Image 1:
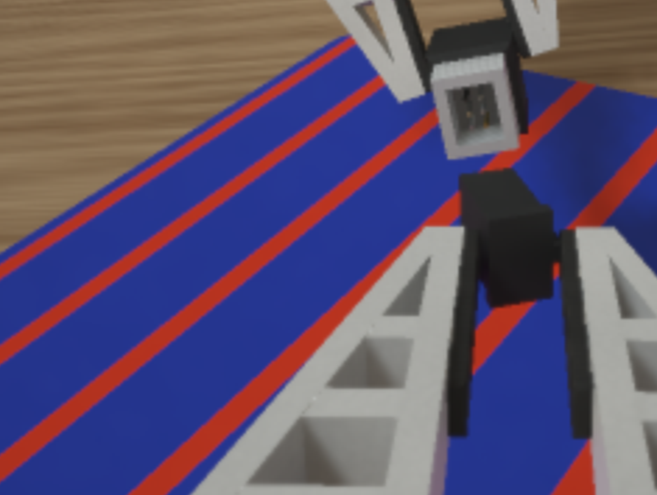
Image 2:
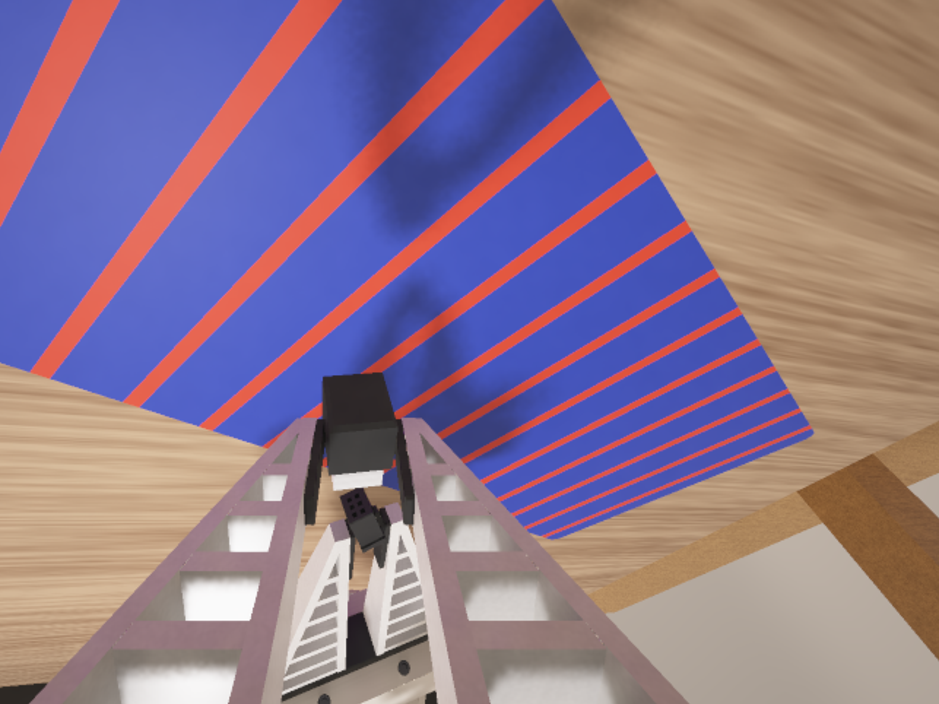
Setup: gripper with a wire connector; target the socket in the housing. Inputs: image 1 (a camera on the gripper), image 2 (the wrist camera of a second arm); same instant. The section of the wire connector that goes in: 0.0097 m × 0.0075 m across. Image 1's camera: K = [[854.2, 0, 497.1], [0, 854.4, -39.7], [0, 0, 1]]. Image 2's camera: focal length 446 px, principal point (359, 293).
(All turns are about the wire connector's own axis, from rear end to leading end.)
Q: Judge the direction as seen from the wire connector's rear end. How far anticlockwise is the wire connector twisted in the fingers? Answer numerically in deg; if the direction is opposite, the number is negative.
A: 0.6
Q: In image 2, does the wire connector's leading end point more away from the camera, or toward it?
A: Toward
